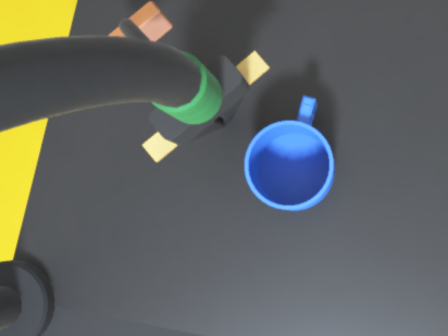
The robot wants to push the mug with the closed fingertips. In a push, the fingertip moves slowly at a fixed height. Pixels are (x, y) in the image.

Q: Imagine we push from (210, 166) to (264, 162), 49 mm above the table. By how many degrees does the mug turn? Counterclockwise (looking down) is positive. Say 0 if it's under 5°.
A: 0
